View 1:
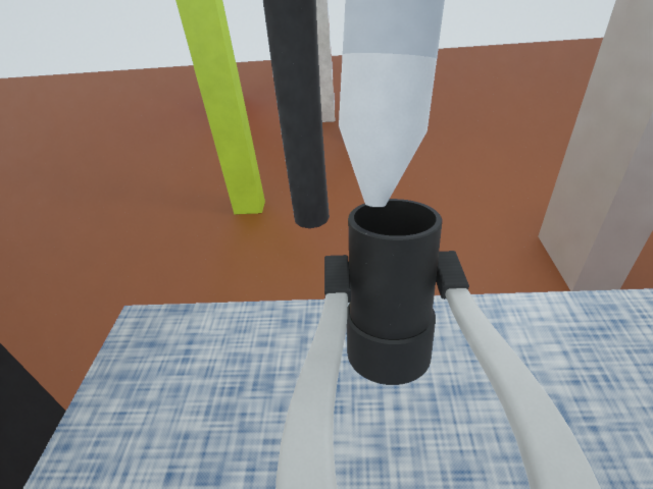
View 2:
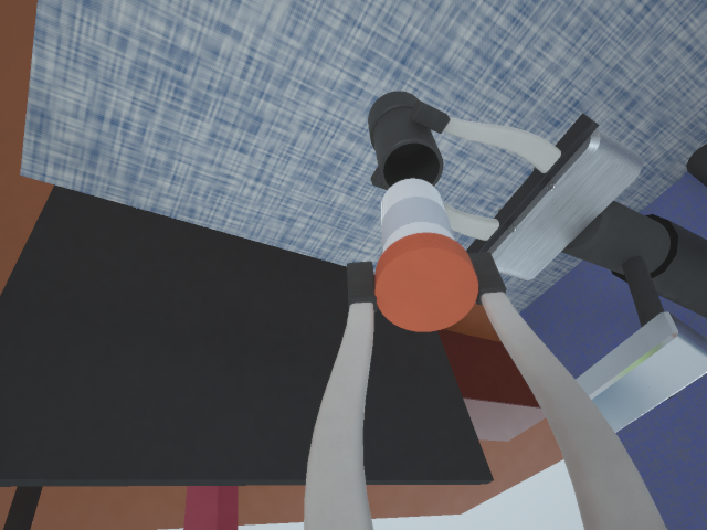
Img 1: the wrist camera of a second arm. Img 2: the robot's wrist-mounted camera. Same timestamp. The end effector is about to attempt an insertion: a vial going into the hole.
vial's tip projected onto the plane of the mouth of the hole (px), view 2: (406, 181)
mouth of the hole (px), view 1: (394, 216)
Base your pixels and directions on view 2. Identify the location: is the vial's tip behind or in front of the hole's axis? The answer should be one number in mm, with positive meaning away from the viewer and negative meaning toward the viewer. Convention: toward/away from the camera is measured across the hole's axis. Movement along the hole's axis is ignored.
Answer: 5
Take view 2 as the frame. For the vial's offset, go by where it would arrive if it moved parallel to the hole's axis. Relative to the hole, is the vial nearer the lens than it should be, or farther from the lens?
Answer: Farther
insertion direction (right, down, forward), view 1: [0.04, 0.87, 0.49]
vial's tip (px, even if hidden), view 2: (407, 187)
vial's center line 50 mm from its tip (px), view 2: (416, 235)
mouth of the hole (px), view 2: (411, 169)
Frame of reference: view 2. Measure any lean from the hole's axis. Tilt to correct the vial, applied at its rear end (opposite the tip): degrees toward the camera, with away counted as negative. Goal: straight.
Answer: -9°
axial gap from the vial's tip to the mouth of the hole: 5 mm
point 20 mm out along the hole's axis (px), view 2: (417, 190)
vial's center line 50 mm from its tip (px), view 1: (391, 32)
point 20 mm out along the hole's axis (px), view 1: (397, 158)
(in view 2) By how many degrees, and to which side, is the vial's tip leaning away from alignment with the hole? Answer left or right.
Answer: 2 degrees, right
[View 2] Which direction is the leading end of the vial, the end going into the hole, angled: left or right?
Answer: right
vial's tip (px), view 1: (375, 204)
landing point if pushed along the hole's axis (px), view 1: (375, 219)
